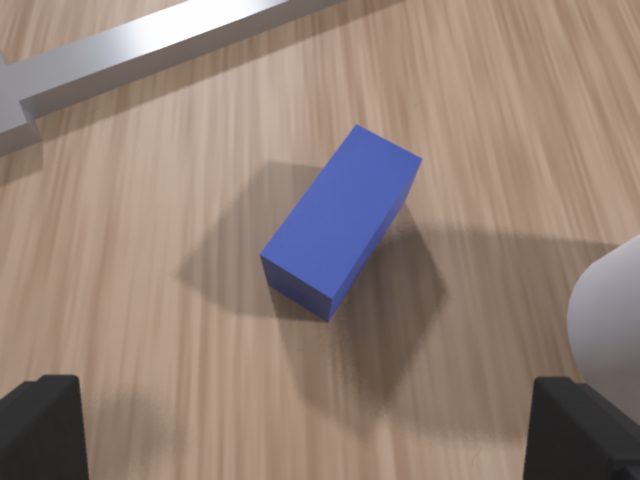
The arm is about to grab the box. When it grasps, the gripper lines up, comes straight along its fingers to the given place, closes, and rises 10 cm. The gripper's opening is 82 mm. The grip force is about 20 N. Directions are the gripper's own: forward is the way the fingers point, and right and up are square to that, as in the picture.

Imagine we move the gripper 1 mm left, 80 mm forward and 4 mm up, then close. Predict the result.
It slips out as the fingers close.

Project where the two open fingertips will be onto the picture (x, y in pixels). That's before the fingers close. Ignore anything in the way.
[191, 282] and [423, 284]

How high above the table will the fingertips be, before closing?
27 mm

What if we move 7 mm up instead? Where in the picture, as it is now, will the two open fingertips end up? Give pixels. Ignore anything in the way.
[82, 393] and [531, 394]
